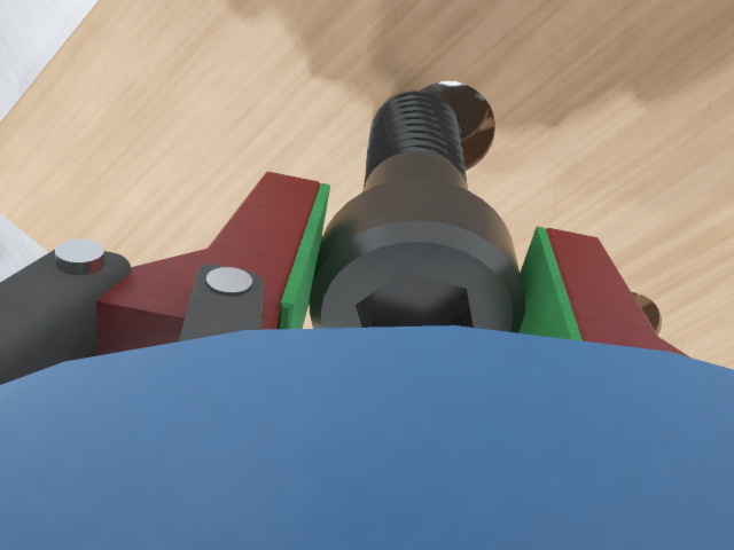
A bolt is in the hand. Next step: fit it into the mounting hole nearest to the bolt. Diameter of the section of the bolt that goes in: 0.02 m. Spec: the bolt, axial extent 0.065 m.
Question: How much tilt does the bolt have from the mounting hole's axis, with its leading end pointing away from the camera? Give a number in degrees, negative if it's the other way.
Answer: -5.0
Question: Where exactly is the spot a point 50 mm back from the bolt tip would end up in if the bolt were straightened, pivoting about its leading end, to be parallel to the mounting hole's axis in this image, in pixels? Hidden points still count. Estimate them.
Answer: (405, 238)
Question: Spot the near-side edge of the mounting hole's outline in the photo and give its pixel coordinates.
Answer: (448, 81)
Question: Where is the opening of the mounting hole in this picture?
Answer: (446, 130)
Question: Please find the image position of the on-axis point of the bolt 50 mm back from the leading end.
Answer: (415, 262)
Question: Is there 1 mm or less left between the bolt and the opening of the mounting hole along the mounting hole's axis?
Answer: Yes
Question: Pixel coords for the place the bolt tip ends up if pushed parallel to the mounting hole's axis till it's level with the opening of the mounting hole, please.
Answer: (414, 130)
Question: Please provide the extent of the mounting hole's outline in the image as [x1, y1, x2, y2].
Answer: [398, 81, 495, 175]
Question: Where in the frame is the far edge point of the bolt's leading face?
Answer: (414, 169)
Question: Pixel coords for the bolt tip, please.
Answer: (414, 132)
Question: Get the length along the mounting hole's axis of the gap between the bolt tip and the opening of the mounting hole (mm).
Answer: 1.0 mm
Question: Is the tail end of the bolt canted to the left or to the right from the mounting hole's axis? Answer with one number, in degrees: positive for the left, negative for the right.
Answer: -1.8
